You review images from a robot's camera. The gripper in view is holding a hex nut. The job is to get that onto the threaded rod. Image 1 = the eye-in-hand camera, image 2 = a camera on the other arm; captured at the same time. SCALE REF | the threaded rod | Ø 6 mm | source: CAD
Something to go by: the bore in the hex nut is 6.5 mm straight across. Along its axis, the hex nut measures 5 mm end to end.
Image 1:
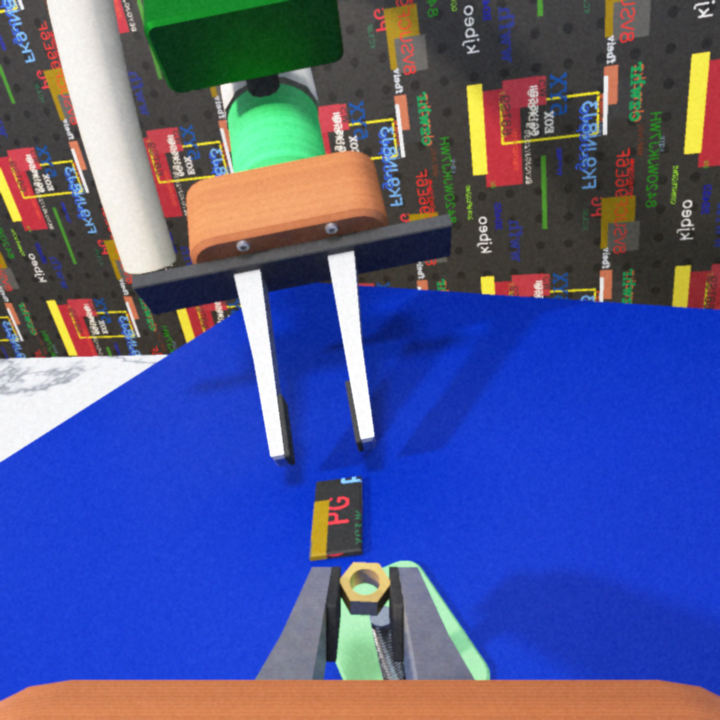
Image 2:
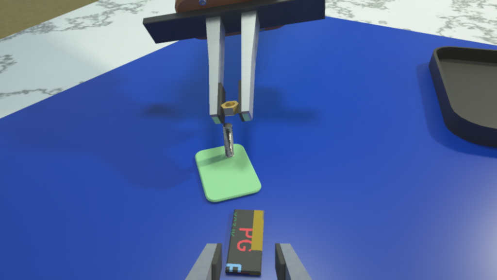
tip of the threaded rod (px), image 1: [382, 615]
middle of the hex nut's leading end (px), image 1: [365, 596]
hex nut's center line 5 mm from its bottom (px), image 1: [365, 581]
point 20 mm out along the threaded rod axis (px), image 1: [368, 549]
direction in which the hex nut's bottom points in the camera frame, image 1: [0.00, 0.82, 0.57]
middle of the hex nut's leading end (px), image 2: [231, 112]
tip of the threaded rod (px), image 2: [227, 125]
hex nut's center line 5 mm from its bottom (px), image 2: [229, 104]
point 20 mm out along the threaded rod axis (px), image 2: [225, 96]
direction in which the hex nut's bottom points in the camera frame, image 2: [0.16, 0.86, 0.49]
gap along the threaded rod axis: 8.4 mm
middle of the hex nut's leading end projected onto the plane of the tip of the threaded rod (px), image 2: [232, 123]
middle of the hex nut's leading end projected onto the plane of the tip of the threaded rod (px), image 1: [370, 623]
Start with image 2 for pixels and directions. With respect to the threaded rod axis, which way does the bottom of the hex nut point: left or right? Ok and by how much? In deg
7 degrees right
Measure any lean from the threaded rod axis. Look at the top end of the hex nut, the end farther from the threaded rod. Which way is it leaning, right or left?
Left
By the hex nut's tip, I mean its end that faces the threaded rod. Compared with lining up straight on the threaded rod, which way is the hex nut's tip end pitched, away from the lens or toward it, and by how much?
Toward the lens, 8°
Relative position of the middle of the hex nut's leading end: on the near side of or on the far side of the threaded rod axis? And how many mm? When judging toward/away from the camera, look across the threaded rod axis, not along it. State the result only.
1.2 mm to the far side
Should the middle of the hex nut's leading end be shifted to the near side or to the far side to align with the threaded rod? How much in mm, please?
1.2 mm to the near side
